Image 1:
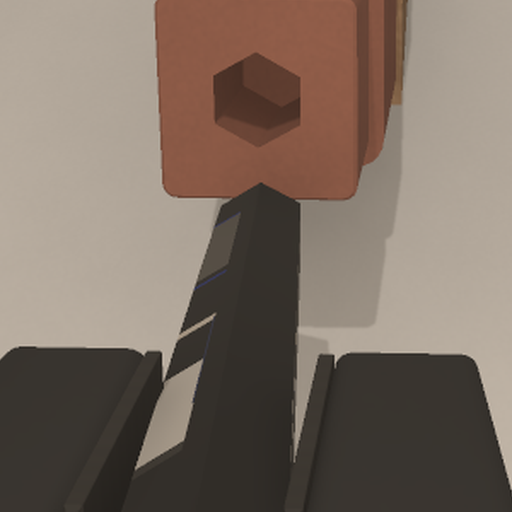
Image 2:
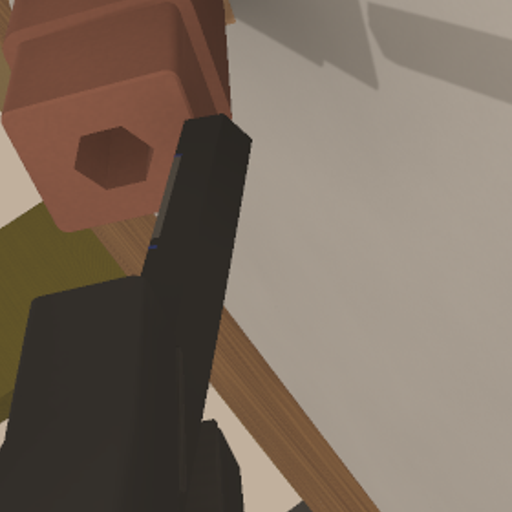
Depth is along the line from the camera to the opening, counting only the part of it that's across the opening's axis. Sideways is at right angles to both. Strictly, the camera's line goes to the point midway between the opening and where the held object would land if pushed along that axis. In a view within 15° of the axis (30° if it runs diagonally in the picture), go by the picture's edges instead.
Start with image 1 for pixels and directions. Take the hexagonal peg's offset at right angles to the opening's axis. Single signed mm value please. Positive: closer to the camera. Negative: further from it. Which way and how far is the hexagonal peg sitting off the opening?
-11.9

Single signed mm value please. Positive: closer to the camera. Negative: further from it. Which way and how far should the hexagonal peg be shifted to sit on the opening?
11.9

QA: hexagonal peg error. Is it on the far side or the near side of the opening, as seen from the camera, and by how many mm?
Far side, 11.9 mm

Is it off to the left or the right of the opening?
right

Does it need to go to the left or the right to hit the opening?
left

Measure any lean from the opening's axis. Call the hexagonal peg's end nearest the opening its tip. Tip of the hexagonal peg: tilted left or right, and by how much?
Left by 4°

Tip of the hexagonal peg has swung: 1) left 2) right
1

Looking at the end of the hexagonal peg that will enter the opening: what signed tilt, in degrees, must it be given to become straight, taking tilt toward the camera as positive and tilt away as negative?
10°

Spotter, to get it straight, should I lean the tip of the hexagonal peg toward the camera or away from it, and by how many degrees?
Toward the camera, 10°

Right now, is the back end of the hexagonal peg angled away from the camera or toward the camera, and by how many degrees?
Toward the camera, 10 degrees
